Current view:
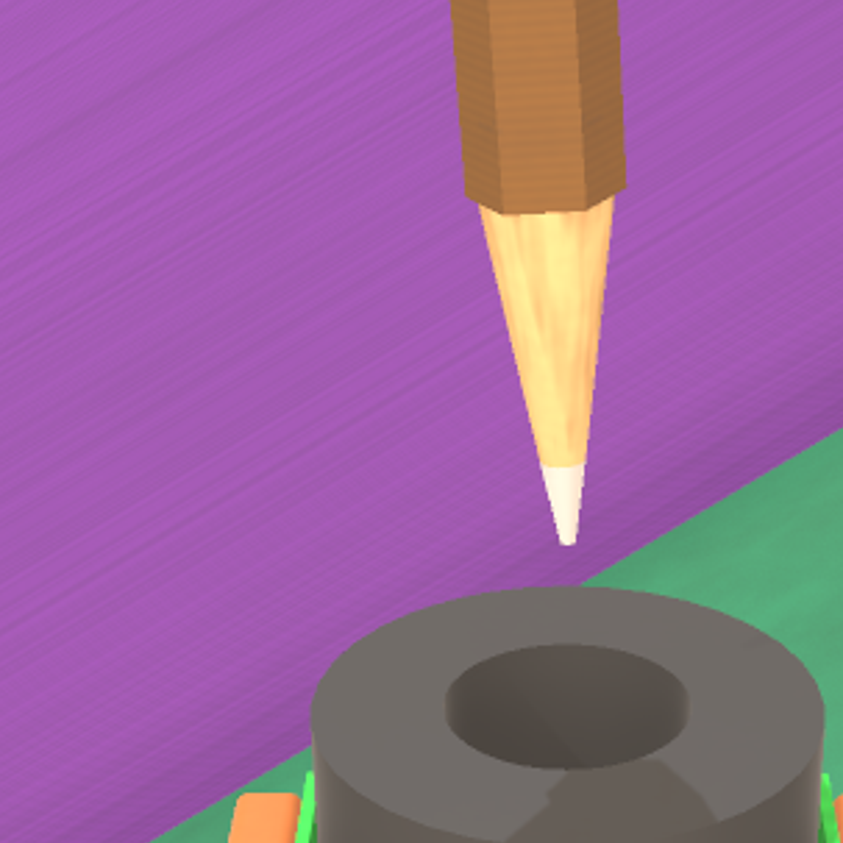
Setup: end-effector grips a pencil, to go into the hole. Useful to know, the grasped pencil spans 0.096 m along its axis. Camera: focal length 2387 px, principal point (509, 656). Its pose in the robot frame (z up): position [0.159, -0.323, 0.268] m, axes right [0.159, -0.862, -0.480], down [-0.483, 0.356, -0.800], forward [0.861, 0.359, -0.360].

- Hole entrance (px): (567, 704)
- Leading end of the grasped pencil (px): (568, 541)
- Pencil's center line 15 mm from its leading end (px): (548, 239)
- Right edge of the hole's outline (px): (691, 704)
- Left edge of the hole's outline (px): (443, 704)
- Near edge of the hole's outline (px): (567, 769)
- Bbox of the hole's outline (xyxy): [443, 644, 691, 769]
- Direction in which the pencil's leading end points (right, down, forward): [0.07, 0.88, 0.46]
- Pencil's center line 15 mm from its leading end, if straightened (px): (568, 241)
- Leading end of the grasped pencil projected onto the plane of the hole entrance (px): (567, 716)
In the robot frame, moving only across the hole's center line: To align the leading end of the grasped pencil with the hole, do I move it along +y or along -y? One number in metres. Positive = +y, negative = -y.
0.000
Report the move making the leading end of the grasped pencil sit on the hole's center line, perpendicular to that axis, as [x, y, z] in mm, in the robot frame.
[1.1, 0.2, 0.1]
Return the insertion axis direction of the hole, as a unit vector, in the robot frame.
[0.00, 0.48, -0.88]
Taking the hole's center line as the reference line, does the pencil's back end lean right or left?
Left
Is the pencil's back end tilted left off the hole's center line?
Yes
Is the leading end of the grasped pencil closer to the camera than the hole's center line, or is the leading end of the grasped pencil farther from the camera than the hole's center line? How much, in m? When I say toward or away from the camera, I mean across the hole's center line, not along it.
0.001 m closer
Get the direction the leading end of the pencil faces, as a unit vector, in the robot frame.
[-0.02, 0.42, -0.91]
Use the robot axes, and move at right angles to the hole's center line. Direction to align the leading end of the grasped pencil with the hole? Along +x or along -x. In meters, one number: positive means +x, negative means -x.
+0.001
